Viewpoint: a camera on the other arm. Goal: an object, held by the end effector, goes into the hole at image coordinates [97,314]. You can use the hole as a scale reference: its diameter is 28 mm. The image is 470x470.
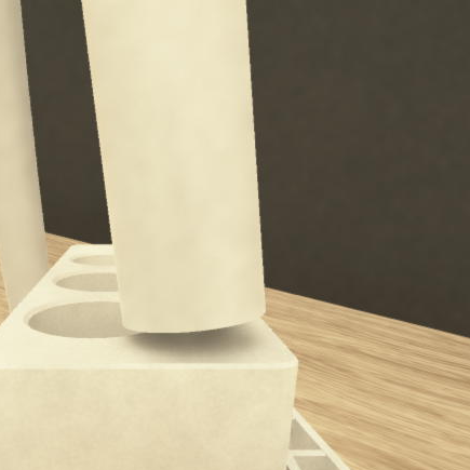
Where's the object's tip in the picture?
[192, 315]
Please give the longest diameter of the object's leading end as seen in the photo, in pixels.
143
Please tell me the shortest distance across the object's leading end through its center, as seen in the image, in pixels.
28
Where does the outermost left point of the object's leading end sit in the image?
[122, 323]
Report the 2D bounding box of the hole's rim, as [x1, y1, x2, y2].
[28, 297, 164, 336]
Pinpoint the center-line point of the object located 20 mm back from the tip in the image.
[181, 198]
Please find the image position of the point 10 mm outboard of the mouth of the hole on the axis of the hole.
[95, 266]
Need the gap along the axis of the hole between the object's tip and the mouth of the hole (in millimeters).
4
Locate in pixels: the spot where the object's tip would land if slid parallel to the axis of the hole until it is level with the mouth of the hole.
[191, 336]
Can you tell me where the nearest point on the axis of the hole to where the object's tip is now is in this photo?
[96, 296]
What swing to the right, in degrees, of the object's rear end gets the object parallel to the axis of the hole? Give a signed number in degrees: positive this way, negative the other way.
7
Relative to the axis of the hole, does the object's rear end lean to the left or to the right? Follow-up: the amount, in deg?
7 degrees left
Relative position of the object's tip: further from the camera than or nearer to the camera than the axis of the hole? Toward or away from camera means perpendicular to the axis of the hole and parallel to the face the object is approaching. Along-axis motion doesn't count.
Nearer
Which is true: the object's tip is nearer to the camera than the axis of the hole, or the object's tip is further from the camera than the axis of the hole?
Nearer
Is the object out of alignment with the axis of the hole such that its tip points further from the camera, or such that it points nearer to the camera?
Nearer
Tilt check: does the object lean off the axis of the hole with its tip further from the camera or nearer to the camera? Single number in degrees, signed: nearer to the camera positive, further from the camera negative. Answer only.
6
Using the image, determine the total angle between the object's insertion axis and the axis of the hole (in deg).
9
